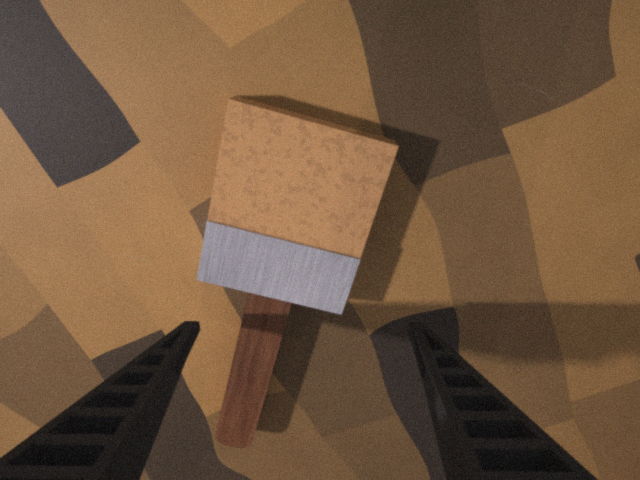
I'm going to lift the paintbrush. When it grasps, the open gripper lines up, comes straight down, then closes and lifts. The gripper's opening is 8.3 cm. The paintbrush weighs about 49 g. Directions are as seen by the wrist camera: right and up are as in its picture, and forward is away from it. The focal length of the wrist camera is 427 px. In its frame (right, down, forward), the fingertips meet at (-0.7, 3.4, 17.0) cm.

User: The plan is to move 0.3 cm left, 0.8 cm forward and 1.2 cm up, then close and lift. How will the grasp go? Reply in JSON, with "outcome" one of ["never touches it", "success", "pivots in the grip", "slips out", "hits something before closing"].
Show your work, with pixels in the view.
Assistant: Open fingertips: (199, 292) and (397, 293)
Their height above the table: 0.7 cm
Way in: clear.
The fingers overlap it by 0.6 cm from their tips.
Width at the pads: 4.1 cm
Once gripped, the pads press on it about 15° from head-on.
Weight: about 49 g
Center of mass: (277, 270), 1.2 cm horizontally from the middle of where it's gripped
The pads can hold that.
Answer: {"outcome": "success"}

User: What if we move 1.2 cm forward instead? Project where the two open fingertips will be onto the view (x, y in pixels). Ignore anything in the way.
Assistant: (207, 319) and (402, 320)
